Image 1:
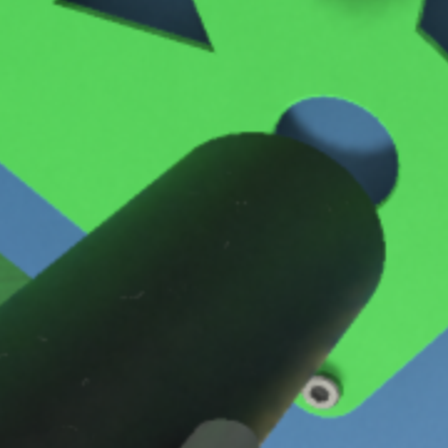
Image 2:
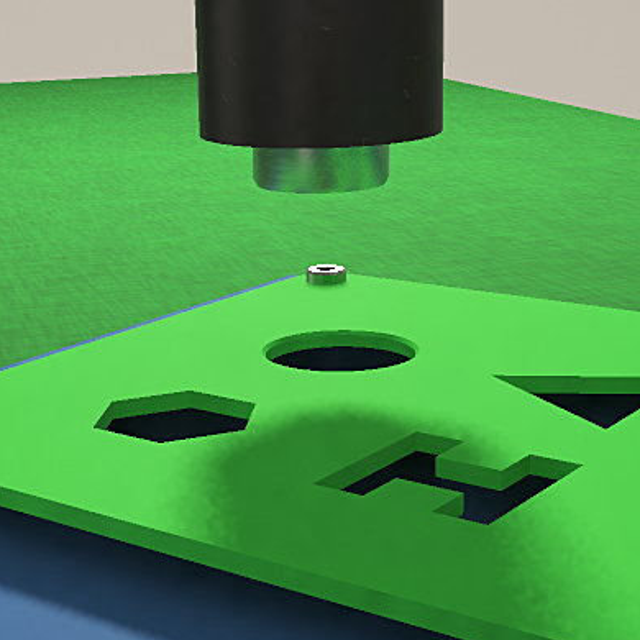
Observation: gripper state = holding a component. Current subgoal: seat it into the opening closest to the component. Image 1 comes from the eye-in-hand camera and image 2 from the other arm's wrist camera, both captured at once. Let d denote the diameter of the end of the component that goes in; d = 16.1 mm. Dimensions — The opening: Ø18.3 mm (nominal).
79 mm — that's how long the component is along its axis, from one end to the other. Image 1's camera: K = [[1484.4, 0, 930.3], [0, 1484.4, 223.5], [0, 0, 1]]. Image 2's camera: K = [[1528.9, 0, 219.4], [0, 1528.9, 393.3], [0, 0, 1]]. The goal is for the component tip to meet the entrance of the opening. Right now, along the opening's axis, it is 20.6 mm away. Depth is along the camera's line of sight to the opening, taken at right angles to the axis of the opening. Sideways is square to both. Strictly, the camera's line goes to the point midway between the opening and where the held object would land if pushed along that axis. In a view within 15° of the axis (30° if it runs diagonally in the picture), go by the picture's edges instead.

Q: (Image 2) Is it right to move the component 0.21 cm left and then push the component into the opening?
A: No. That move goes the wrong way. Shift the component 0.21 cm right. Then push it straight in.
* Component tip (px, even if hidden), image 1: [291, 217]
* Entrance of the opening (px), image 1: [333, 158]
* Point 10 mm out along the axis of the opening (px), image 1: [306, 185]
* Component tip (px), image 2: [321, 182]
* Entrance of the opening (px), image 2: [340, 349]
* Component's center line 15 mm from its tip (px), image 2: [319, 53]
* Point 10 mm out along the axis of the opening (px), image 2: [339, 269]
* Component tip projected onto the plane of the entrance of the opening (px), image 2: [323, 351]
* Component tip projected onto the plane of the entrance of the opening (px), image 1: [348, 158]
